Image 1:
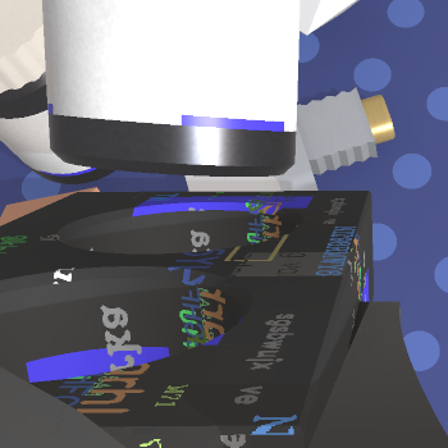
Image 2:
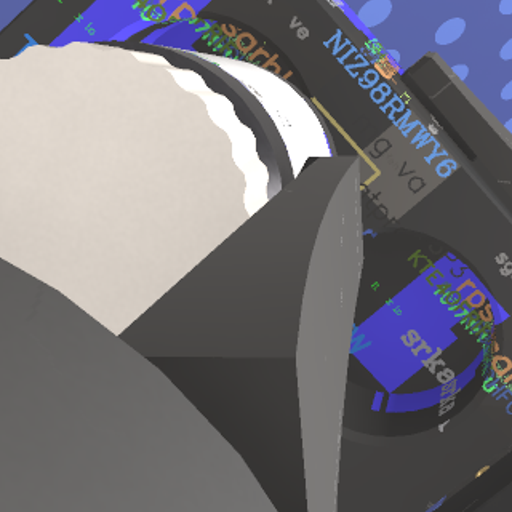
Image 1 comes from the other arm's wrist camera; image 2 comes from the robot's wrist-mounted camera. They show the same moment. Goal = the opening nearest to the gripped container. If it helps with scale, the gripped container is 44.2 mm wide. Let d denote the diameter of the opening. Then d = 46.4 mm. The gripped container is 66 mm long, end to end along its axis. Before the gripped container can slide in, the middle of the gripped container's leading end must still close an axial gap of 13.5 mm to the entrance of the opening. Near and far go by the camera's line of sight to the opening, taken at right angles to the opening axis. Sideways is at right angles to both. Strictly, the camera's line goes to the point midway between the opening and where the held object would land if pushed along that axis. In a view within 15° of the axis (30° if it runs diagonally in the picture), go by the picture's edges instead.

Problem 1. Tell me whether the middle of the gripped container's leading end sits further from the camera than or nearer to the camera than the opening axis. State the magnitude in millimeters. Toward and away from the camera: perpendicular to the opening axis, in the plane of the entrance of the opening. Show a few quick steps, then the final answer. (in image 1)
Image 1: leading end at (178, 166), opening at (185, 224)
Image 2: leading end at (224, 176), opening at (196, 134)
Let g be the gap along the axis, d the offset away from image 1's camera, and s the offset to the right in image 1
s ≈ -0.1 mm
In image 1 it looks 11.0 mm out along the axis: 0.98 g + 0.2 d = 11.0
In image 2 it looks 9.3 mm across the axis (down is positive): -0.86 d - 0.5 s = 9.3
Solving: g = 13.4 mm, d = -10.8 mm
Answer: 10.8 mm nearer
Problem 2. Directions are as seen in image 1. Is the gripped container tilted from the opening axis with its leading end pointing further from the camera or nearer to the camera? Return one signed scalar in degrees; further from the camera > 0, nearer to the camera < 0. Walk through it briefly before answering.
If it were straight, the gripped container would be seen about 82° from end-on
It's seen about 86° from end-on
Its rear end leans 86 - 82 = 4° further from the camera, so its leading end points nearer to the camera
Answer: -4
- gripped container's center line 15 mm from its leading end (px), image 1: (177, 84)
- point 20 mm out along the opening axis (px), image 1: (173, 126)
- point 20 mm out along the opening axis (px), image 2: (164, 151)
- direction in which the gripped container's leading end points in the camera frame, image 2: [-0.01, -0.10, 0.99]
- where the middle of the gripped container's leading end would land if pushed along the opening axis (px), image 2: (242, 163)
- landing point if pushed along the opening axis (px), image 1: (185, 235)
